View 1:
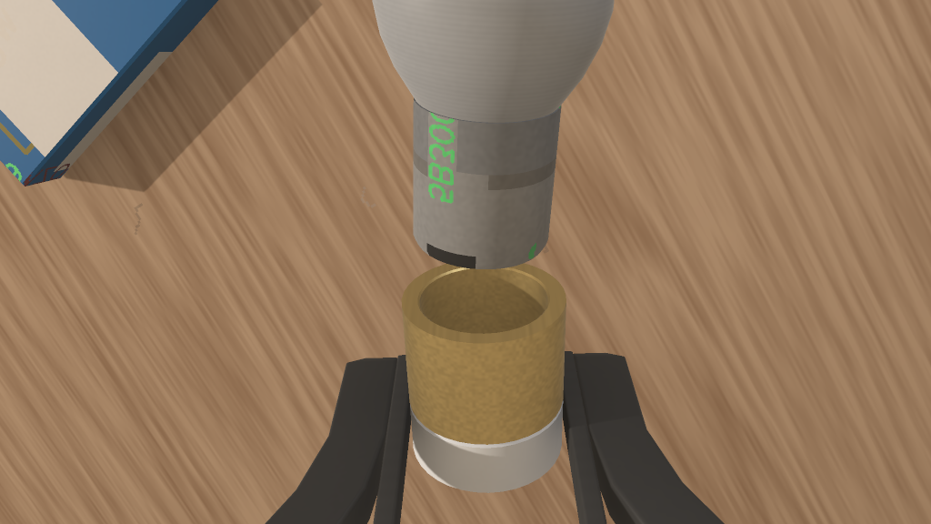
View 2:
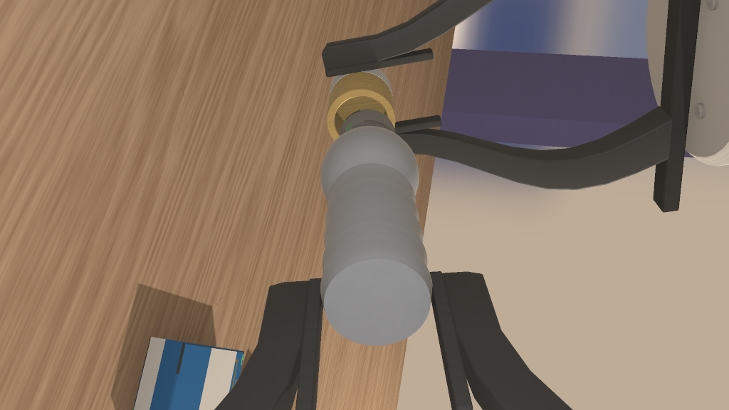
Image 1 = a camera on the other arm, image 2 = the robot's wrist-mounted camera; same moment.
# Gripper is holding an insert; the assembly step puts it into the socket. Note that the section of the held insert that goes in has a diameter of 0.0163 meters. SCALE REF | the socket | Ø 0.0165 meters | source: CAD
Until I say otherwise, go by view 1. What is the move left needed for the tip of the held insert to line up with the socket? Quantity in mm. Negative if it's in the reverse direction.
-0.2
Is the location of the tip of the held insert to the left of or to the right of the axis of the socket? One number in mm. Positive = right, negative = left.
-0.2
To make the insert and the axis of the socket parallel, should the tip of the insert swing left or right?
right
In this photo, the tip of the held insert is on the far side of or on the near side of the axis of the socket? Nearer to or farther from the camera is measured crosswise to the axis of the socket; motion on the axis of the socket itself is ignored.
near side
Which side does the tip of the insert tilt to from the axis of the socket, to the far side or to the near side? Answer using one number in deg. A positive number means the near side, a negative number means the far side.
-1
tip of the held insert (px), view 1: (480, 237)
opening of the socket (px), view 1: (483, 297)
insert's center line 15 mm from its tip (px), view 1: (486, 118)
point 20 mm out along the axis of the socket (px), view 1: (479, 149)
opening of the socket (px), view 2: (361, 121)
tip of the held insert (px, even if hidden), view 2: (367, 134)
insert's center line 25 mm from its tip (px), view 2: (369, 169)
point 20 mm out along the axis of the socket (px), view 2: (361, 151)
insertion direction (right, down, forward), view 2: [-0.01, -0.52, 0.85]
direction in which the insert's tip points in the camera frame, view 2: [-0.02, -0.46, 0.89]
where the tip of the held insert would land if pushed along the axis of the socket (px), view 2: (366, 121)
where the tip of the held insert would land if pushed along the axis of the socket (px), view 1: (482, 304)
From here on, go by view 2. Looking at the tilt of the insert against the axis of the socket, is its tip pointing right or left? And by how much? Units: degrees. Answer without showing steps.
1° left
